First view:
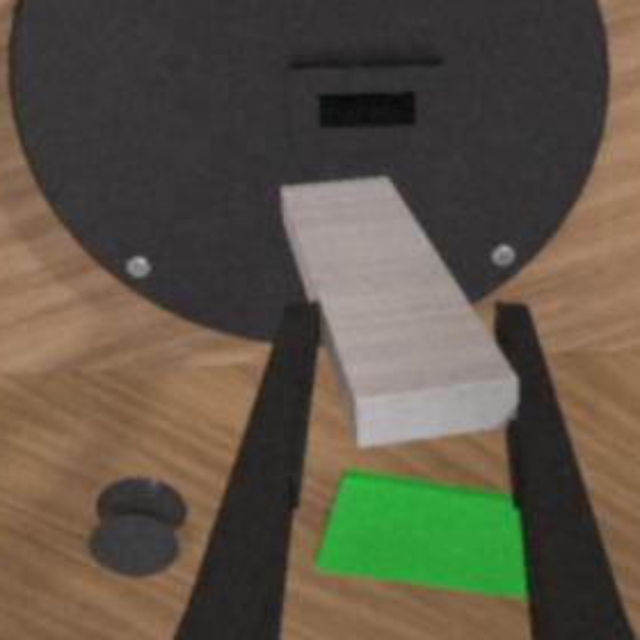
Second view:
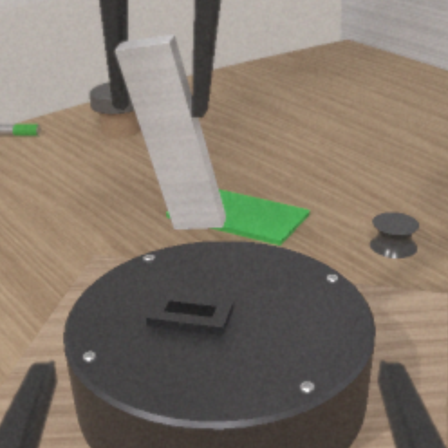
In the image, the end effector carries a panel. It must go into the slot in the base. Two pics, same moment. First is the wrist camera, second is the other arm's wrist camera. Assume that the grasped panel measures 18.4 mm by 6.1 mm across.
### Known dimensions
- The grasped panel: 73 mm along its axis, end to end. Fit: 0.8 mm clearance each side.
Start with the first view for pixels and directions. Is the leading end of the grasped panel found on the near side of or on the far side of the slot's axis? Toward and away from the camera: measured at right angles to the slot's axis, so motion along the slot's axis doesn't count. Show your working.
The first view: tip at [335, 198], slot at [367, 110]
The second view: tip at [200, 223], slot at [190, 308]
Let g be the gap along the axis, d the offset away from the first view's camera, and s the offset to the right in the first view
s ≈ -6.5 mm
In the first view it looks 14.7 mm out along the axis: 0.43 g + 0.9 d + 0.03 s = 14.7
In the second view it looks 30.7 mm out along the axis: 0.82 g + 0.54 d + 0.17 s = 30.7
Solving: g = 40.7 mm, d = -2.9 mm
Answer: Near side

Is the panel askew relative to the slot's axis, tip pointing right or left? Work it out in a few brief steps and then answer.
Tip at [335, 198]
50 mm back along its center line: [395, 323]
If it were straight, that would be at [335, 386]
The difference has a component of 61.6 px right
At about 7.63 px/mm, that's 61.6 / 7.63 = 8.1 mm
Its rear end leans asin(8.1 / 50) = 9° that way, so its tip points left
Answer: Left

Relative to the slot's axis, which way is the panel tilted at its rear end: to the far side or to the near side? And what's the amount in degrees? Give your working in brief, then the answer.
Tip at [335, 198]
50 mm back along its center line: [395, 323]
If it were straight, that would be at [335, 386]
The difference has a component of 54.0 px to the near side
At about 6.03 px/mm, that's 54.0 / 6.03 = 9.0 mm
Its rear end leans asin(9.0 / 50) = 10° that way, so its tip points to the far side
Answer: Near side, 10°

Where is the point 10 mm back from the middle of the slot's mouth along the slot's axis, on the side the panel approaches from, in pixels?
[368, 131]

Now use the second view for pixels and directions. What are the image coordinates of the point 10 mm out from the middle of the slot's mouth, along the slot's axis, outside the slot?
[189, 287]

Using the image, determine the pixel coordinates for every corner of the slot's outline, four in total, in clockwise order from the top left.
[169, 300], [217, 306], [212, 317], [163, 311]

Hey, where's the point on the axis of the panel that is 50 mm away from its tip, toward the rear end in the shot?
[163, 104]

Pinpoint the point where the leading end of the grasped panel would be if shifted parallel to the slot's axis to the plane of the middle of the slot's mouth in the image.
[204, 314]

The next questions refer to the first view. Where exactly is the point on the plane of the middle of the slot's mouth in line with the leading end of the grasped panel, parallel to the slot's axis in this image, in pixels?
[335, 99]

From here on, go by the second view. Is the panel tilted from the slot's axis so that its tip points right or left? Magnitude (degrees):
Right, 12°

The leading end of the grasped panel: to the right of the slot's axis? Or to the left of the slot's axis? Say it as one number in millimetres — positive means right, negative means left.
+5.4

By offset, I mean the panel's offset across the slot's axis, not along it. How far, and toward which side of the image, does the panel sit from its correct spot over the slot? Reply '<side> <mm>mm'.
right 5.4mm
